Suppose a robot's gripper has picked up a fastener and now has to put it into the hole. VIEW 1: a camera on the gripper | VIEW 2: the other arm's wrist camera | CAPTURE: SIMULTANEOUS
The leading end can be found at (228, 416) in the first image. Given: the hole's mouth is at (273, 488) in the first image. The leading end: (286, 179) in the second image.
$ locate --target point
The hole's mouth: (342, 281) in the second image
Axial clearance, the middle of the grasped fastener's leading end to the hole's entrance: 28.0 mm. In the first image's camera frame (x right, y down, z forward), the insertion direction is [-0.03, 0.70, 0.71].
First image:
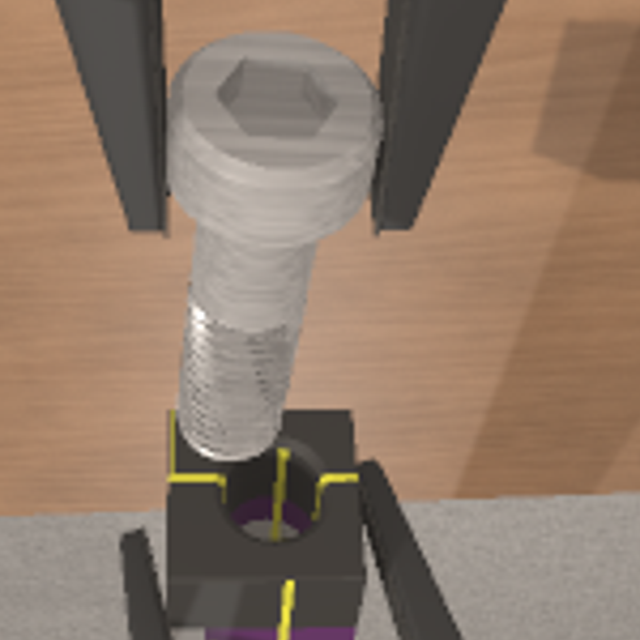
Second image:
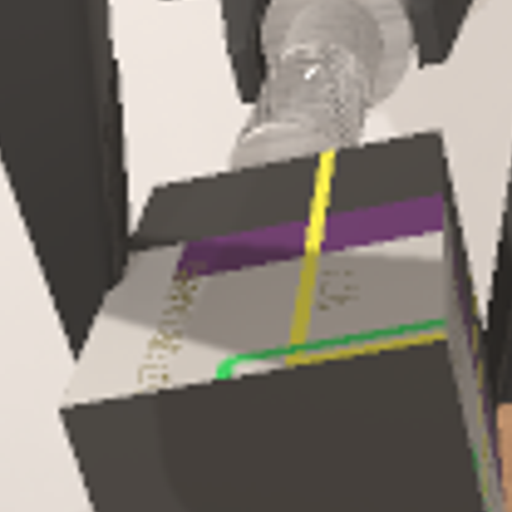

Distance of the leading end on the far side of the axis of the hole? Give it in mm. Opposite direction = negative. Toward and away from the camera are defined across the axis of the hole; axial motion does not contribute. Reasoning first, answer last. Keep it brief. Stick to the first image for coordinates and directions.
The first image: leading end at (228, 416), hole at (273, 488)
The second image: leading end at (286, 179), hole at (342, 281)
Let g be the gap along the axis, d the offset away from the first image's camera, and s the offset to the right in the first image
s ≈ -7.9 mm
In the first image it looks 9.6 mm out along the axis: 0.47 g + 0.88 d + 0.03 s = 9.6
In the second image it looks 12.2 mm out along the axis: 0.43 g - 0.83 d + 0.36 s = 12.2
Solving: g = 27.9 mm, d = -3.7 mm
Final answer: -3.7

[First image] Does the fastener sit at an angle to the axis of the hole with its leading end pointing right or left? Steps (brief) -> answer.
Leading end at (228, 416)
50 mm back along its center line: (261, 204)
If it were straight, that would be at (237, 202)
The difference has a component of 24.5 px right
At about 8.15 px/mm, that's 24.5 / 8.15 = 3.0 mm
Its rear end leans asin(3.0 / 50) = 3° that way, so its leading end points left
Final answer: left
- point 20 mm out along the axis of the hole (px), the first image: (279, 426)
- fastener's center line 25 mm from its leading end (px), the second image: (310, 112)
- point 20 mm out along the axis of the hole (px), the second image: (350, 211)
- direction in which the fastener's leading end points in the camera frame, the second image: [-0.12, 0.42, -0.90]
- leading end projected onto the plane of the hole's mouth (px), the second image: (266, 271)
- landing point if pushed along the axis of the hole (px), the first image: (225, 505)
